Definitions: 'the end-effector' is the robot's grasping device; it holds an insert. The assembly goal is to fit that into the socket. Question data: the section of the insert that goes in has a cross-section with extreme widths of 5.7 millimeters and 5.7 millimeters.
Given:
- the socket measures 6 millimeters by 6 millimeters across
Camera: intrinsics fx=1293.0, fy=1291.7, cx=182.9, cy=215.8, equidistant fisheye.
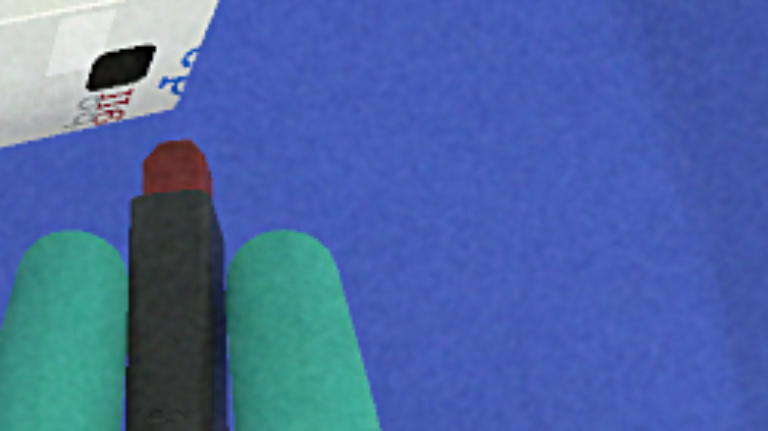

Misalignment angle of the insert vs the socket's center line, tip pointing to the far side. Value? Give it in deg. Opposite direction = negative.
14

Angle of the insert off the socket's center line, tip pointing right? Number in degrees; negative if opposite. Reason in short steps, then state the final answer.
Tip at (178, 151)
20 mm back along its center line: (178, 345)
If it were straight, that would be at (266, 344)
The difference has a component of 79.5 px left
At about 11.92 px/mm, that's 79.5 / 11.92 = 6.7 mm
Its rear end leans asin(6.7 / 20) = 20° that way, so its tip points right
Answer: 20

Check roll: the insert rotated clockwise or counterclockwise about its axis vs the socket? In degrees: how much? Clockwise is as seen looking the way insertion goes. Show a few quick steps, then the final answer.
Across its tip, its midline runs from (159, 153) to (196, 149)
Matched to the socket, that would run from (159, 149) to (196, 153)
So it's rolled about 23° counterclockwise
Answer: counterclockwise, 23°

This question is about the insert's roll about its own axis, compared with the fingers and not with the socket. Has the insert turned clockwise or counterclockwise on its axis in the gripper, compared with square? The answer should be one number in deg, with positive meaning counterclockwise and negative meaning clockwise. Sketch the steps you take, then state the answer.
Across its tip, its midline runs from (159, 153) to (196, 149)
Square in the fingers, that would run from (159, 151) to (196, 151)
So it's rolled about 11° counterclockwise
Answer: 11

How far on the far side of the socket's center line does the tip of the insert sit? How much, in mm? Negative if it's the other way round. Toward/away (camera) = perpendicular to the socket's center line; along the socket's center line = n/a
2.2

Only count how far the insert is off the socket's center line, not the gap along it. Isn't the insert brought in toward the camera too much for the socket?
No
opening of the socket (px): (120, 68)
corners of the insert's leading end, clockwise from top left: (156, 142), (192, 138), (199, 160), (163, 164)
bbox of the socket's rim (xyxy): [85, 43, 157, 93]
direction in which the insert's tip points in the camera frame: [0.00, -0.83, 0.56]
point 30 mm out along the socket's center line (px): (250, 355)
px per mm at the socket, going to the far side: 5.3
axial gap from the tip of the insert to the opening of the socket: 9.2 mm
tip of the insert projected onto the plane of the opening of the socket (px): (141, 71)
